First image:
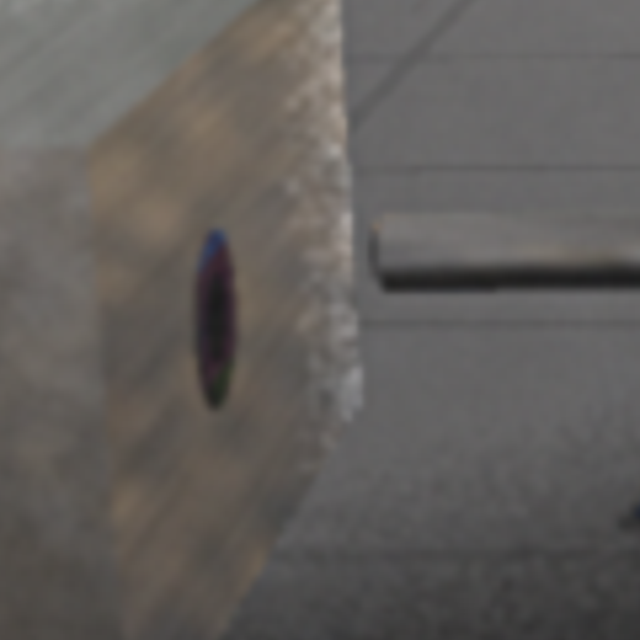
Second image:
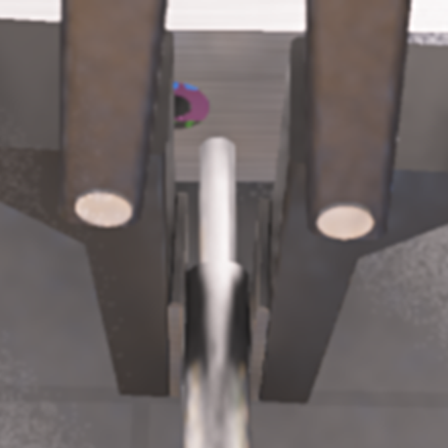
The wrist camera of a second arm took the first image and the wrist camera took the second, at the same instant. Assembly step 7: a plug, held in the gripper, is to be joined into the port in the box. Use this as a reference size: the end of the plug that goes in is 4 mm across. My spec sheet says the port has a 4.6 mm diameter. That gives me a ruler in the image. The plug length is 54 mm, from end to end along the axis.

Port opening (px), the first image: (215, 319)
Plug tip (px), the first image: (373, 253)
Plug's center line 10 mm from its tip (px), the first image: (574, 251)
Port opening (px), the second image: (172, 106)
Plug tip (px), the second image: (217, 144)
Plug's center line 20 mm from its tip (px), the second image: (217, 293)
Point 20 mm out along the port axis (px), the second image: (169, 249)
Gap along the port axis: 6.8 mm
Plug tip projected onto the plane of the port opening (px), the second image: (217, 96)
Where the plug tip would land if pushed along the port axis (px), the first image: (237, 255)

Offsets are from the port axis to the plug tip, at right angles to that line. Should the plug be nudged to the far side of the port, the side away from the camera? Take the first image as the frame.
No

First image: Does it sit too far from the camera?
Yes.

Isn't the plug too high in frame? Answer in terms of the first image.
Yes

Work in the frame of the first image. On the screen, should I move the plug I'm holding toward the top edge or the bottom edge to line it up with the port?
bottom

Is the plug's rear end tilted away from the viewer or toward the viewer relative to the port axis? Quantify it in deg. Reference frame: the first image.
0°
